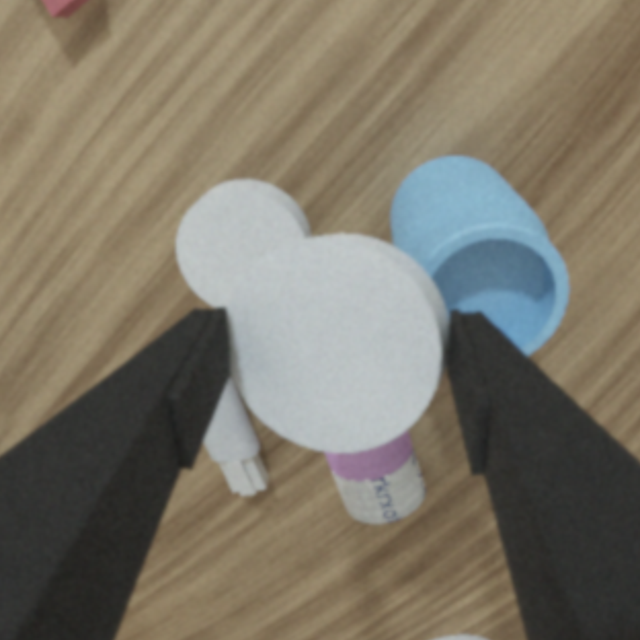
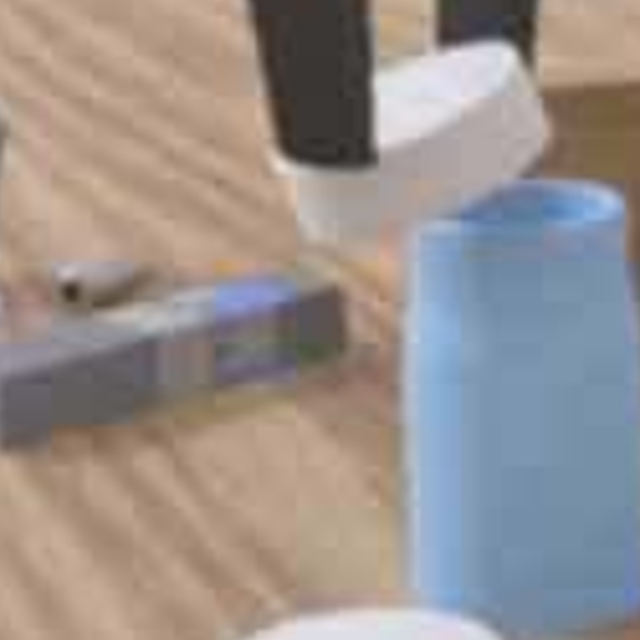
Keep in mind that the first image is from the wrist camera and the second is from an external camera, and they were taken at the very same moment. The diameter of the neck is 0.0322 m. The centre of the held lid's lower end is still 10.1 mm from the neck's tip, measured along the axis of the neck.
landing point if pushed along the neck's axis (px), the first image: (349, 311)

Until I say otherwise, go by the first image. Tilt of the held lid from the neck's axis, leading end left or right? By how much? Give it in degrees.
right, 12°

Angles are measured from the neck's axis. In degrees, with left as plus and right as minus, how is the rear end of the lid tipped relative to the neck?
+12°
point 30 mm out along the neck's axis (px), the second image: (510, 6)
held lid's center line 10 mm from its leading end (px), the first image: (330, 346)
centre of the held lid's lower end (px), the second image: (428, 181)
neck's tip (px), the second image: (518, 205)
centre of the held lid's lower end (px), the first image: (347, 334)
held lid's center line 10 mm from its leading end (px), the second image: (400, 118)
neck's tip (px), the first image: (491, 300)
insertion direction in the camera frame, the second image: [0.03, 0.99, 0.13]

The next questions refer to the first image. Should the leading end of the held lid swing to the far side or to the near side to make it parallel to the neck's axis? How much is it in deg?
near side, 18°

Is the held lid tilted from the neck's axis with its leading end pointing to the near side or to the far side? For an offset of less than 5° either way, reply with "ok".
far side
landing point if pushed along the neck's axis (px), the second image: (431, 250)

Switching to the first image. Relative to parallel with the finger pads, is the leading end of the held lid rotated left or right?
right
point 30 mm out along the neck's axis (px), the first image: (527, 376)

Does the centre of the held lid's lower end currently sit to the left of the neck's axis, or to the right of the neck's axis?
left

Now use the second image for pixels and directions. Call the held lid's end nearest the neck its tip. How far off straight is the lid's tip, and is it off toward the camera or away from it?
5°, away from the camera

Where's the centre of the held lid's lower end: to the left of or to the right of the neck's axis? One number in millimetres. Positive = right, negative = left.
-12.7

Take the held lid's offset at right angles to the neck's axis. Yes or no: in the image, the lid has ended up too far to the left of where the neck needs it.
Yes
